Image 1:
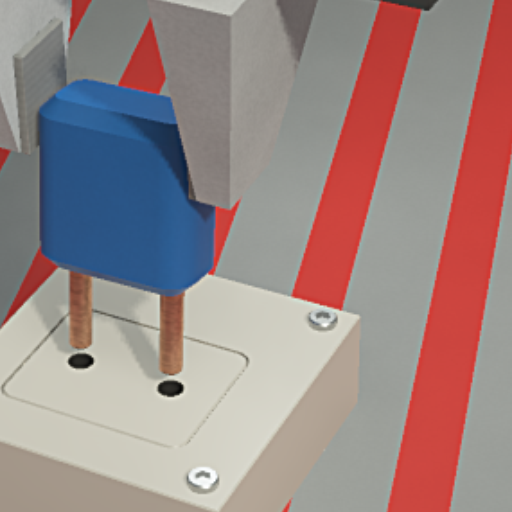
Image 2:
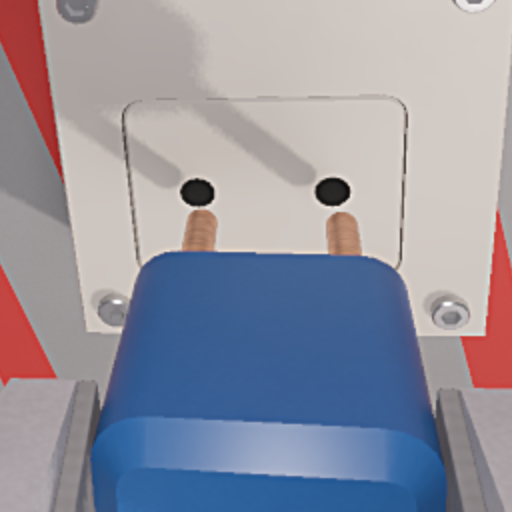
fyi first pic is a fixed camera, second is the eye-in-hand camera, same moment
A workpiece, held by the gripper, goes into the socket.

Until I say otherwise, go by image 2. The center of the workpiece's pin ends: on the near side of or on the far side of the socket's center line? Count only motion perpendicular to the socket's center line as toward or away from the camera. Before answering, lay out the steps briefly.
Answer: Image 2: leading end at (271, 222), socket at (264, 192)
Image 1: leading end at (125, 357), socket at (125, 374)
Let g be the gap along the axis, d the offset away from image 2's camera, and s the offset to the right in image 2
s ≈ 0.9 mm
In image 2 it looks 4.1 mm out along the axis: 0.59 g + 0.81 d = 4.1
In image 1 it looks 3.1 mm out along the axis: 0.79 g - 0.53 d - 0.31 s = 3.1
Solving: g = 5.2 mm, d = 1.3 mm
So: far side

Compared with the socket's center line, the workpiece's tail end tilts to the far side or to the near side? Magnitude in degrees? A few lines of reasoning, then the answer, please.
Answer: If it were straight, the workpiece would be seen about 38° from end-on
It's seen about 30° from end-on
Its tail end leans 38 - 30 = 8° to the near side, so its leading end points to the far side
So: 8° to the near side

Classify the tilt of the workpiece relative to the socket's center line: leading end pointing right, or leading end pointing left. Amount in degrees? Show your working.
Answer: Leading end at (271, 222)
30 mm back along its center line: (267, 362)
If it were straight, that would be at (275, 393)
The difference has a component of 7.0 px left
At about 9.26 px/mm, that's 7.0 / 9.26 = 0.8 mm
Its tail end leans asin(0.8 / 30) = 2° that way, so its leading end points right
So: 2° right

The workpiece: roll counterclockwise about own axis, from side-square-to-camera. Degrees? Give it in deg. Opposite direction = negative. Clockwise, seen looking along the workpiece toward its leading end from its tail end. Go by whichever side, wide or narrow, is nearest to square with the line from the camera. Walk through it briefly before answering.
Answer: Across its leading end, its midline runs from (187, 220) to (357, 224)
Square to the camera, that would run from (187, 218) to (357, 226)
So it's rolled about 2° counterclockwise
So: 2
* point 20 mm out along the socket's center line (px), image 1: (121, 287)
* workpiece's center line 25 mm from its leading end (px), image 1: (126, 237)
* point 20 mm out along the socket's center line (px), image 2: (265, 289)
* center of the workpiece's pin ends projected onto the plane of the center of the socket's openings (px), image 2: (270, 199)
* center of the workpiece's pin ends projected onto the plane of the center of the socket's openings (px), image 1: (126, 379)
